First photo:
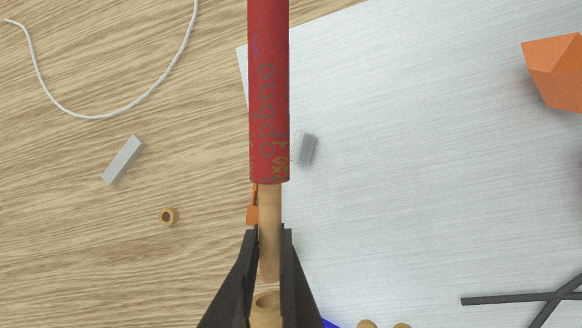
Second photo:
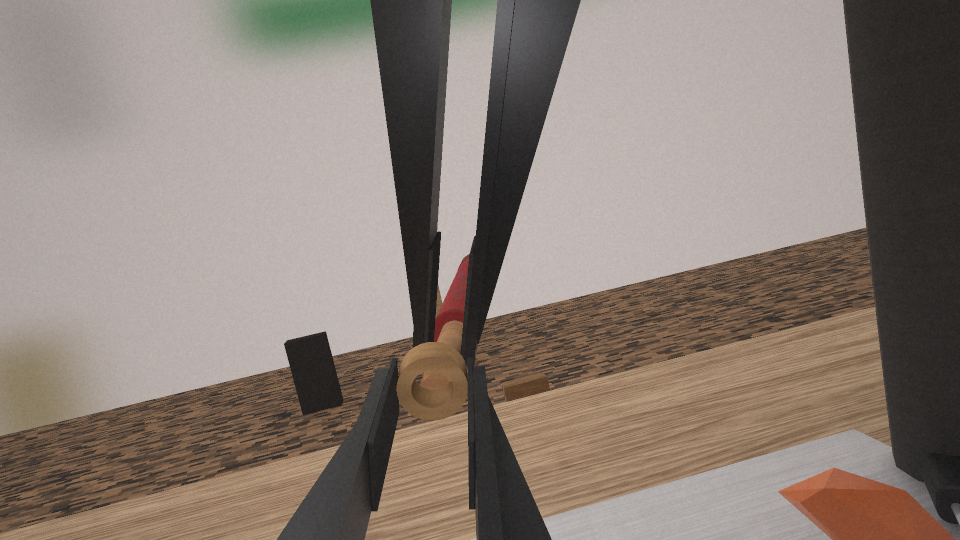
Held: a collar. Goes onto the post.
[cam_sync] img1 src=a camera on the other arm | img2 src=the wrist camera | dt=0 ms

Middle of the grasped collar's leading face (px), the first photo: (268, 300)
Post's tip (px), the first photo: (270, 279)
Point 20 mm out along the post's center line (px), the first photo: (271, 323)
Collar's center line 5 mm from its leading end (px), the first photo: (270, 312)
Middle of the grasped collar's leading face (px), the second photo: (433, 372)
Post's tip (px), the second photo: (436, 388)
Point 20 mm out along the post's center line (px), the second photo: (424, 425)
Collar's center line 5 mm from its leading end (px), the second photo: (432, 381)
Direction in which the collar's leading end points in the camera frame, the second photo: [-0.06, -0.29, 0.96]
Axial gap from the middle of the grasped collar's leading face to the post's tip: 6 mm
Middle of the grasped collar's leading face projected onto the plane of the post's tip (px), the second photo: (436, 363)
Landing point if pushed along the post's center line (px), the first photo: (268, 287)
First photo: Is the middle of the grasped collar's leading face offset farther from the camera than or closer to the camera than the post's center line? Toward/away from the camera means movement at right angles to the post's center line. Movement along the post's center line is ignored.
Closer
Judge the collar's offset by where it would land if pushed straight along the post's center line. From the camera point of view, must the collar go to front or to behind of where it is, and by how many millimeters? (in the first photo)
To behind, 7 mm
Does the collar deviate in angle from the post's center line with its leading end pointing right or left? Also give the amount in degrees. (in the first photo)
Left, 8°
